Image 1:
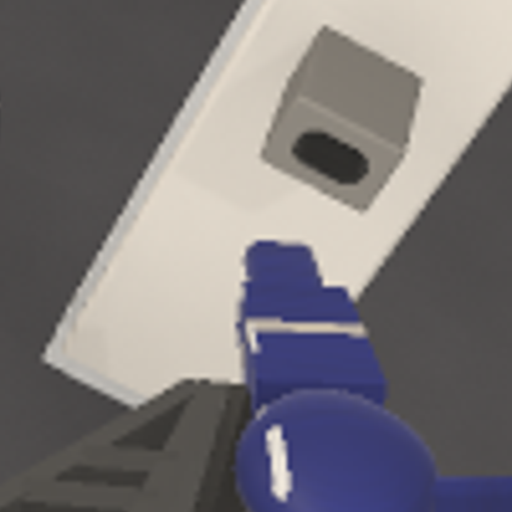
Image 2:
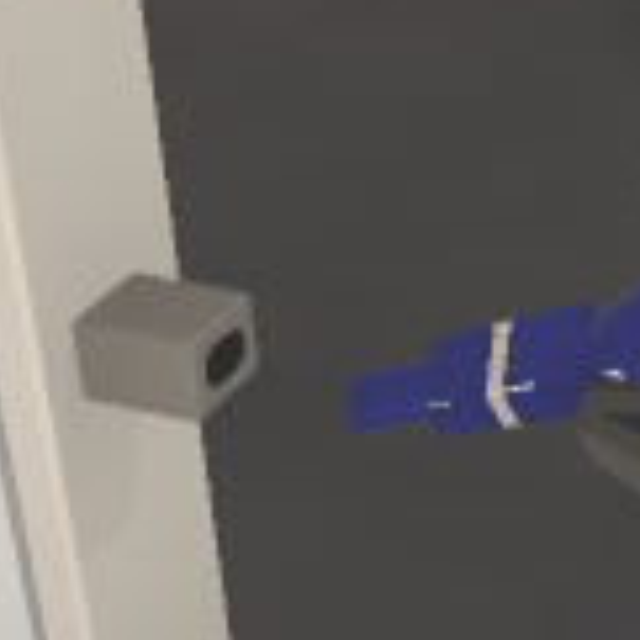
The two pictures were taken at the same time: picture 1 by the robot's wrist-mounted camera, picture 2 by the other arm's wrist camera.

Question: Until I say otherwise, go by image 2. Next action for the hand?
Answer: Swing the held component's rear end 21 deg down in the image, pivoting on its tip. Roll it 20 deg clockwise, as seen from its rear end. Move the held component 2 mm up in the image. Then push it straight in.
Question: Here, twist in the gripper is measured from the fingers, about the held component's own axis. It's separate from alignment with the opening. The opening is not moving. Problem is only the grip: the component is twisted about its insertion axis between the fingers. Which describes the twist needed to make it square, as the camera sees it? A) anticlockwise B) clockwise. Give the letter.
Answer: A
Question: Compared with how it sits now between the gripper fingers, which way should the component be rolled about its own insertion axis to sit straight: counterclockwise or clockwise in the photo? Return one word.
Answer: counterclockwise
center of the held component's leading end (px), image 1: (278, 258)
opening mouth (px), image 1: (331, 157)
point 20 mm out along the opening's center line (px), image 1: (287, 301)
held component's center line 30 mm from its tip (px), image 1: (336, 473)
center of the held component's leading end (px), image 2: (356, 405)
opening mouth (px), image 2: (226, 357)
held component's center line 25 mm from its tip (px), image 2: (621, 349)
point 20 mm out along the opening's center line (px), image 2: (421, 396)
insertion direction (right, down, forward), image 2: [-0.91, -0.17, 0.37]
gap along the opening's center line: 14 mm
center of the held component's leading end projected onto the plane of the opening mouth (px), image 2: (219, 377)
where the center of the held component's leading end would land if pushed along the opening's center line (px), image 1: (310, 159)
